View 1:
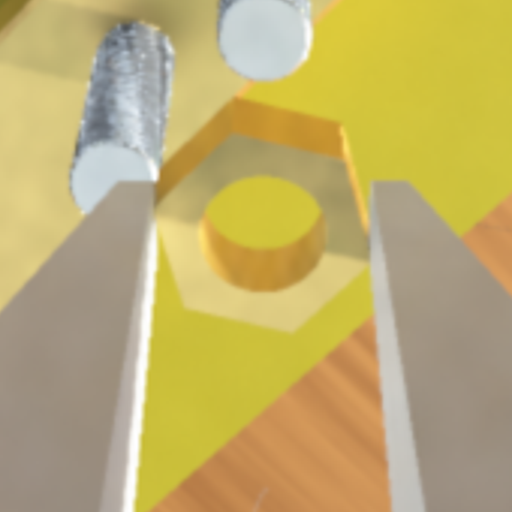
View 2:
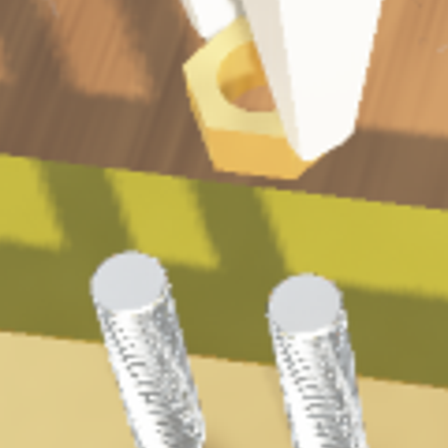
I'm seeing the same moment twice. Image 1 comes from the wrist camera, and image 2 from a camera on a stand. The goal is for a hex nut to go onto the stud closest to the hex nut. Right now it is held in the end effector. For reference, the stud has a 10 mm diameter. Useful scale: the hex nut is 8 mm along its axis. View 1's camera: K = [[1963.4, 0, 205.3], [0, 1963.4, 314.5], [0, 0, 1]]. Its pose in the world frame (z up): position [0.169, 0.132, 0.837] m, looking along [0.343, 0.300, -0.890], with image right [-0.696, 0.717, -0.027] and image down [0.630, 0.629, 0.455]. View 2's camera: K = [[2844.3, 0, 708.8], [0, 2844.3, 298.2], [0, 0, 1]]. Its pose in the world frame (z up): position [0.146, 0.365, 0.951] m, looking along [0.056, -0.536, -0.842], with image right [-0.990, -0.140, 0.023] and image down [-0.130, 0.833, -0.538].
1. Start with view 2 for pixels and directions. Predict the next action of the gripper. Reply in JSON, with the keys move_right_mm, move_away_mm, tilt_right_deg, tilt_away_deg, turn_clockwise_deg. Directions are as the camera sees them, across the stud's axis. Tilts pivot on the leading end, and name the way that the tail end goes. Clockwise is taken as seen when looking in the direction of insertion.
{"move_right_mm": 0.1, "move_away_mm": 0.0, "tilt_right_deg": 0, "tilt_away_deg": 0, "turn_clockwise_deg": 0}
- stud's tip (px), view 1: [263, 38]
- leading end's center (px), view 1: [263, 193]
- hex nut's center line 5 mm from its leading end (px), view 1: [263, 217]
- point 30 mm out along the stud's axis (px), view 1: [263, 149]
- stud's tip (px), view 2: [304, 304]
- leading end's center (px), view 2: [270, 120]
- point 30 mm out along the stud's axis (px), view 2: [280, 168]
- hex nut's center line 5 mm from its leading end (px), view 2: [266, 94]
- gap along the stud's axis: 39.7 mm
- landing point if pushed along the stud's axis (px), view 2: [304, 304]
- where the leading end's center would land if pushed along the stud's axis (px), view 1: [263, 39]
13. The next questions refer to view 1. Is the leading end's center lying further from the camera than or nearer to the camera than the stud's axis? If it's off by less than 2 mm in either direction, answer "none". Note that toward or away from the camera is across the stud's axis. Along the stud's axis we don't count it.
none
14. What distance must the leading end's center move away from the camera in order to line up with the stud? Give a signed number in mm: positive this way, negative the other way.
-0.1
